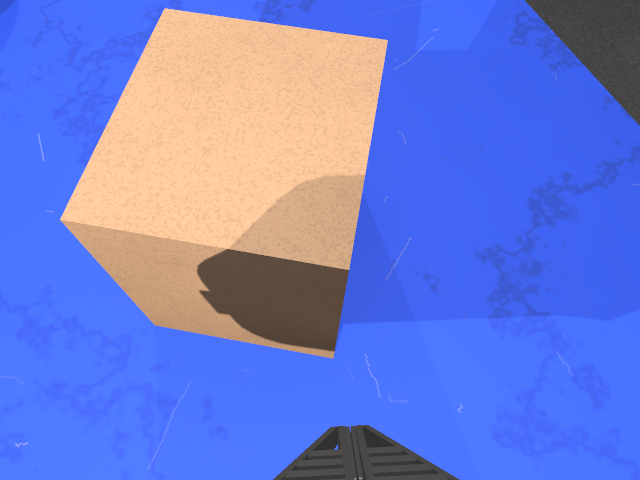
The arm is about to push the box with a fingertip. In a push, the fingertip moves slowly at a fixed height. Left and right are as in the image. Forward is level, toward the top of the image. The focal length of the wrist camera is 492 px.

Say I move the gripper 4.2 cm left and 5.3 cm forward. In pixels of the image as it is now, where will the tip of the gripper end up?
(195, 233)

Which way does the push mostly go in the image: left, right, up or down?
up

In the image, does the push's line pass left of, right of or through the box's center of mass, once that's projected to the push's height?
Left of it

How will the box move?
It slides, and turns clockwise by about 15° (seen from above).

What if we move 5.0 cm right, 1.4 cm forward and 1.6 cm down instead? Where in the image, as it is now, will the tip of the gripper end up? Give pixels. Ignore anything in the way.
(524, 386)

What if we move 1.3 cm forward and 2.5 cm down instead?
(342, 395)

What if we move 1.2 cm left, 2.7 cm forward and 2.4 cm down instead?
(300, 348)

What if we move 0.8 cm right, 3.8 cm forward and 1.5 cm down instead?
(368, 304)
